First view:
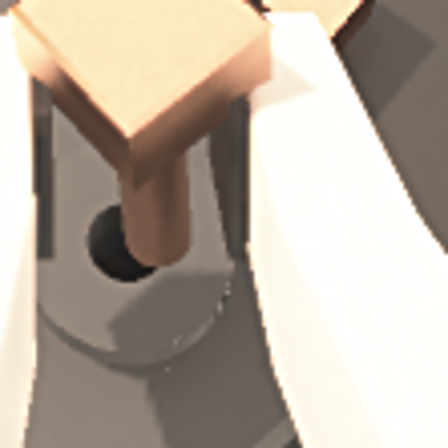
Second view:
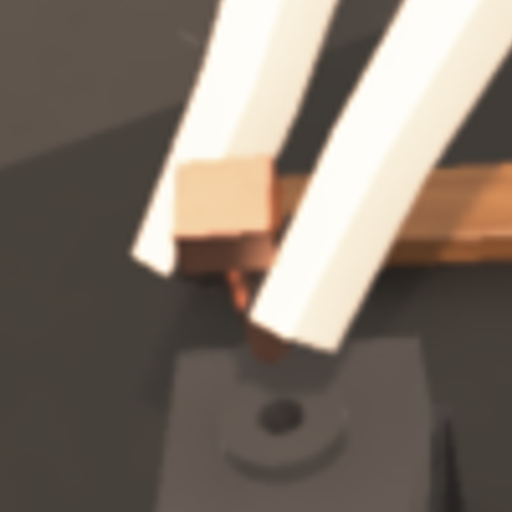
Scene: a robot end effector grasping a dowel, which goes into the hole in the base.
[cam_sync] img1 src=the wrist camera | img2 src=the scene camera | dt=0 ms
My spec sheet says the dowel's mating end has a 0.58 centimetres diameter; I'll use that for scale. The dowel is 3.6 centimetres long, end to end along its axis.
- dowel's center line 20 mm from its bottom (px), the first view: (148, 124)
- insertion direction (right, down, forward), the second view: [0.08, 0.66, 0.75]

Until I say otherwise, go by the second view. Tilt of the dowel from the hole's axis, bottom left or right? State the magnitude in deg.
3.1° right
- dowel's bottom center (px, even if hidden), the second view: (271, 349)
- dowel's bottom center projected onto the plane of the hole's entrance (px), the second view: (282, 399)
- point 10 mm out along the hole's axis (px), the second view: (270, 370)
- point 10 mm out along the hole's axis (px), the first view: (130, 206)
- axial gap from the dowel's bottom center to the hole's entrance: 10.5 mm
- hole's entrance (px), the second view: (281, 416)

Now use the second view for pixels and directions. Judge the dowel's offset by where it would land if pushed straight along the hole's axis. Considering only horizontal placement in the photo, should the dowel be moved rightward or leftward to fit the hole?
It should be moved leftward.

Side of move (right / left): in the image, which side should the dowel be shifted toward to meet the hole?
Left

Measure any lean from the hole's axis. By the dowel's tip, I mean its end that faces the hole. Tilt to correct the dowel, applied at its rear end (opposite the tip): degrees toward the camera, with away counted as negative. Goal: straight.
-8.1°

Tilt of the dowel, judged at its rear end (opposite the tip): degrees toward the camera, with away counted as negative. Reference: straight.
8.1°
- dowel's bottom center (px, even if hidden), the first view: (158, 237)
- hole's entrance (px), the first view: (126, 242)
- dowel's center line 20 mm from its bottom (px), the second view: (244, 266)

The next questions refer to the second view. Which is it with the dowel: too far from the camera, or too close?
Too far from the camera, 3.6 mm.

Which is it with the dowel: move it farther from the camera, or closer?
Move it closer to the camera, 3.6 mm.
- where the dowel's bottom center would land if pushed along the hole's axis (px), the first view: (153, 274)
